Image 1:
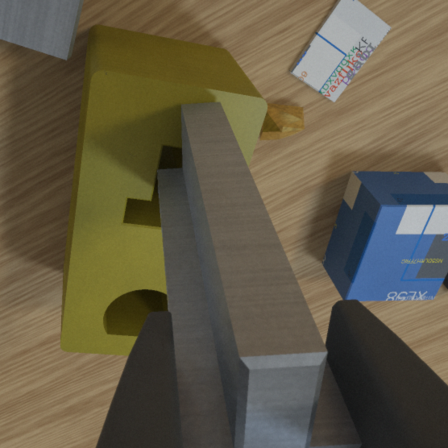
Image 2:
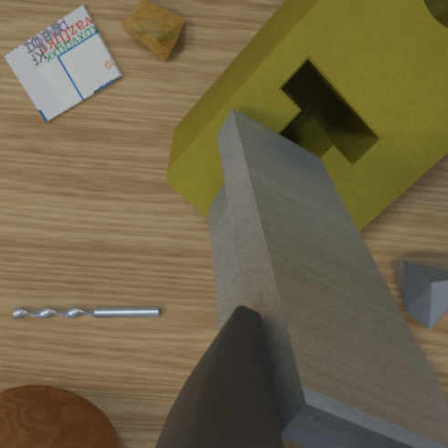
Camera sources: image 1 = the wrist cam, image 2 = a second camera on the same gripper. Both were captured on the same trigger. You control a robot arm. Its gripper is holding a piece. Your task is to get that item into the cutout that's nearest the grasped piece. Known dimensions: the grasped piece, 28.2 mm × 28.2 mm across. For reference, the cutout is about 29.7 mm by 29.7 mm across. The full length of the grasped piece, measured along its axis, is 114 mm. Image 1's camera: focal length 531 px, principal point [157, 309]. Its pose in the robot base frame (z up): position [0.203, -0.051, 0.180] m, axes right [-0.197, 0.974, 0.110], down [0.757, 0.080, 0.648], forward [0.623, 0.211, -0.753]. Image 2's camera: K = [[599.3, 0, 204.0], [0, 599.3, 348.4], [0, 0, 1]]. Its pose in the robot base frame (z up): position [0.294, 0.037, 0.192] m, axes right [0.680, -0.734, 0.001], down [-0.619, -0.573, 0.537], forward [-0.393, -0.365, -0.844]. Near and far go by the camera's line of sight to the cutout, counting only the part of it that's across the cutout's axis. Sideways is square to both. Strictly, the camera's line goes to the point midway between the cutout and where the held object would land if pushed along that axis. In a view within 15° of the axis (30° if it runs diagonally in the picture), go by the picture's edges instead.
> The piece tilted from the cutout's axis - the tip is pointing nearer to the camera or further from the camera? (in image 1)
further
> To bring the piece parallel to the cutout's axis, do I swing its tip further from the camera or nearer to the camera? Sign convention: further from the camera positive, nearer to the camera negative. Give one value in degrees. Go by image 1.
-4.5
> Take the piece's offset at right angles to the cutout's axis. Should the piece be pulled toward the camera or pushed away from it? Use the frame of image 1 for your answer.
pushed
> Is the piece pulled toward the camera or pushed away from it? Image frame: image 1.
pulled
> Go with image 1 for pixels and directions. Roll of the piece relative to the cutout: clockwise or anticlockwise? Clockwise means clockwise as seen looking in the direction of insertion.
anticlockwise
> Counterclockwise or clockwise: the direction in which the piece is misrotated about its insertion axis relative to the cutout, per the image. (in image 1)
counterclockwise
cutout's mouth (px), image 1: [173, 190]
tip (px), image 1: [200, 147]
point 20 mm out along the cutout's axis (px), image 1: [182, 222]
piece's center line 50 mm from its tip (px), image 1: [220, 223]
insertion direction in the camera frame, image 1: [-0.11, -0.65, 0.75]
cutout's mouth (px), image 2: [304, 142]
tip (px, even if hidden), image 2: [249, 176]
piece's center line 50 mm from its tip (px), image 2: [271, 263]
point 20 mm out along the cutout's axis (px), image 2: [315, 162]
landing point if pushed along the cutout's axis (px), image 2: [249, 174]
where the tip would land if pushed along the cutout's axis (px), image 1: [199, 145]
